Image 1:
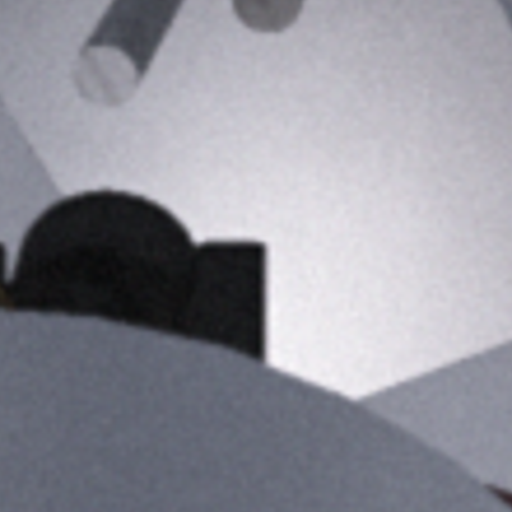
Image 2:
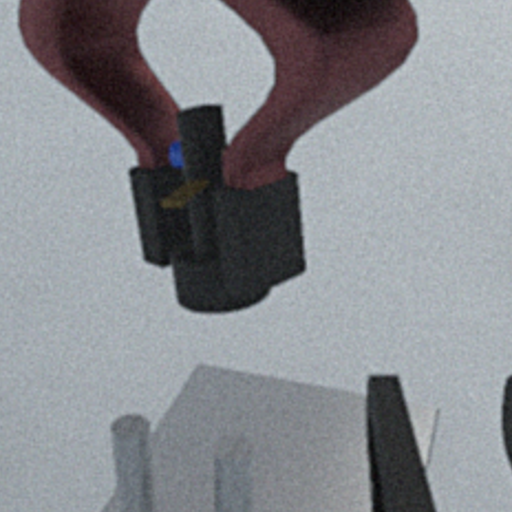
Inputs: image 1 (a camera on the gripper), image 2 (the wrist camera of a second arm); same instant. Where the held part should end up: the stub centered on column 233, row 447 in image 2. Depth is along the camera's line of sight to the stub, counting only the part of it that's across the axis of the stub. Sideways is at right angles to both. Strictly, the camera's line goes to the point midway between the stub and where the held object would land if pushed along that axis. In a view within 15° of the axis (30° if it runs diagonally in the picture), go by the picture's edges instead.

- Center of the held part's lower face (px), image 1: (109, 268)
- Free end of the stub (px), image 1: (104, 76)
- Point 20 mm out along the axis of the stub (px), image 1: (41, 185)
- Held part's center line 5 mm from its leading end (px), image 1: (102, 305)
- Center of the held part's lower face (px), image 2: (224, 294)
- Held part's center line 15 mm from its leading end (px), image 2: (212, 204)
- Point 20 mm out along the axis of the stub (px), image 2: (232, 346)
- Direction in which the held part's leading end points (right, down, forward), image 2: [0.09, 0.91, 0.41]
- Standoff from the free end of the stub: 24.4 mm
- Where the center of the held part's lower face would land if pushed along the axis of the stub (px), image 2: (226, 416)
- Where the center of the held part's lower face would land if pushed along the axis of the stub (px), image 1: (175, 123)
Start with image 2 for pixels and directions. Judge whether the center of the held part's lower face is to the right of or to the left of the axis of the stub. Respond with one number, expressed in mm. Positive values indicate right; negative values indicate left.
-1.1
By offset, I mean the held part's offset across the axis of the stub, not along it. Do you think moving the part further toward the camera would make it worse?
No
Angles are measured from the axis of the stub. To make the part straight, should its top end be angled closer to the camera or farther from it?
It should be angled closer to the camera.
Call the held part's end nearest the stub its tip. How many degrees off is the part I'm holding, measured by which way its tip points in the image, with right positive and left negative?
6°
